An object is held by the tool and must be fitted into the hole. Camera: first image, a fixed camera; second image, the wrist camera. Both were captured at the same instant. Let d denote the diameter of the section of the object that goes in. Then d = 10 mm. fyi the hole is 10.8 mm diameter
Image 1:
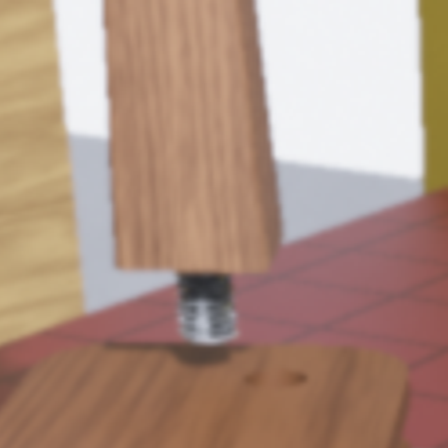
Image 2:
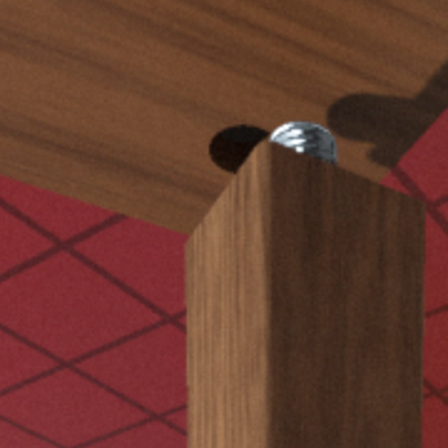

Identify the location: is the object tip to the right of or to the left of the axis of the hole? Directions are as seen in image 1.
left

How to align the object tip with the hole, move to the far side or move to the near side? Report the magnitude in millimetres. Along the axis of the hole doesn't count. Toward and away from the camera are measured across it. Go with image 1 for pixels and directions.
5.2 mm to the near side

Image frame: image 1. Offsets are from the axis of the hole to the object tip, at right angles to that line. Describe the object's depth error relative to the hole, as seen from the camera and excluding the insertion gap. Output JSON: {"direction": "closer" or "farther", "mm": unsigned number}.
{"direction": "farther", "mm": 5.2}

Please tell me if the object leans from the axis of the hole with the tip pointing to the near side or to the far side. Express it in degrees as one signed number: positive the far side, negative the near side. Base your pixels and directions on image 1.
1.7

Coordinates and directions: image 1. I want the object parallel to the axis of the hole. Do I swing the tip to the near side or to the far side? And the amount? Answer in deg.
1.7 degrees to the near side

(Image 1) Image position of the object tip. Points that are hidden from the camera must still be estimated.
[208, 335]

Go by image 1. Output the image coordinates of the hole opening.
[275, 378]

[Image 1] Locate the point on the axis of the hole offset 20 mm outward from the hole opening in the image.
[268, 263]

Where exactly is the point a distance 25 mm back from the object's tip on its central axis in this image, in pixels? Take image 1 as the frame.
[196, 190]

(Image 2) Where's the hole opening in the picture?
[244, 150]

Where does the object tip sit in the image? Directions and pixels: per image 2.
[302, 144]

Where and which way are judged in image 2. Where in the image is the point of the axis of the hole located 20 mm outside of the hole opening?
[245, 261]

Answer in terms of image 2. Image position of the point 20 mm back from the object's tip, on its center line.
[302, 260]

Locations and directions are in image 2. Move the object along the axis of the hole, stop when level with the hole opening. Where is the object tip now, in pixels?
[301, 109]

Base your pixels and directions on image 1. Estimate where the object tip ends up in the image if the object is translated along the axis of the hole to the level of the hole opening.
[211, 371]

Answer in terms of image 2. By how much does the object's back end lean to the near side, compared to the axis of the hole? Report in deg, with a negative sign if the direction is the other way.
1.1
